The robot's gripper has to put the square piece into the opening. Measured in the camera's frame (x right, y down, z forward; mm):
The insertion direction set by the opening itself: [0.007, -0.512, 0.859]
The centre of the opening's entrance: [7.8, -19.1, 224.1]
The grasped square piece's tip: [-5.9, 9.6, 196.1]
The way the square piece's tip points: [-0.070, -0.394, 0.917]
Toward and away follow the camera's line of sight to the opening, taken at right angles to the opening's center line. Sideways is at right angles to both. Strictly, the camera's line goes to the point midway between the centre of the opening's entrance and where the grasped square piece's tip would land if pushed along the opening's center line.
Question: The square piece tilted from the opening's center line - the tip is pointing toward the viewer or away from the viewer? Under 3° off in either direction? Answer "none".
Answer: Away
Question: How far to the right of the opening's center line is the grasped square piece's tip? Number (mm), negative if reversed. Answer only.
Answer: -13
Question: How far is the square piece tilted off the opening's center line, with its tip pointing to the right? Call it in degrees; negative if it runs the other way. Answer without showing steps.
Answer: -4
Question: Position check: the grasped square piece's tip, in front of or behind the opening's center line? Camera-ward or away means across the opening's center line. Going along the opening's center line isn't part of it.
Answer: Behind
